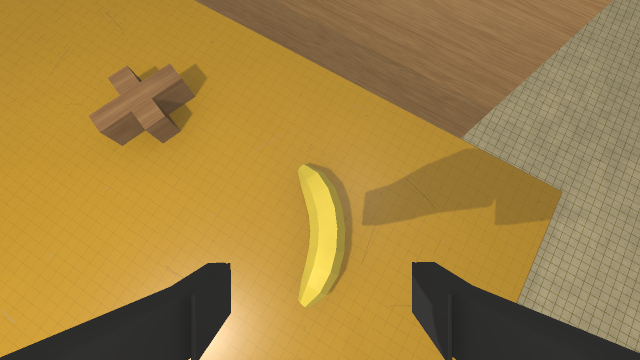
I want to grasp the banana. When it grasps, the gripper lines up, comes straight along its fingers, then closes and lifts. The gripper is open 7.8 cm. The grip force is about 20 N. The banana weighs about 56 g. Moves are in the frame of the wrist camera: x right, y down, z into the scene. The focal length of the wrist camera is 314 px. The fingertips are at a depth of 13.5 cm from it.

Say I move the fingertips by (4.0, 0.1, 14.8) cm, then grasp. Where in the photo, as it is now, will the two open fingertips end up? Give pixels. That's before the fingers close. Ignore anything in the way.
(321, 233) and (407, 232)

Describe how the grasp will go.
A finger hits the banana on the way in.

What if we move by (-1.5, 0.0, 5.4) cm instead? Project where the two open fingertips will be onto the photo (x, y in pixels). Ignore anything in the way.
(232, 257) and (361, 256)

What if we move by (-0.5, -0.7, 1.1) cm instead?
(226, 265) and (393, 264)

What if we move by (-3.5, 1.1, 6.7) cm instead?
(206, 268) and (327, 268)

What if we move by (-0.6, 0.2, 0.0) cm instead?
(218, 291) and (399, 290)

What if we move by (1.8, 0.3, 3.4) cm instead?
(281, 271) and (426, 270)

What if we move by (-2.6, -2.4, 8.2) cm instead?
(226, 213) and (339, 212)

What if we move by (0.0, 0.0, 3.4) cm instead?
(248, 266) and (393, 265)

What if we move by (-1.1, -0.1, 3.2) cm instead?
(227, 265) and (374, 264)
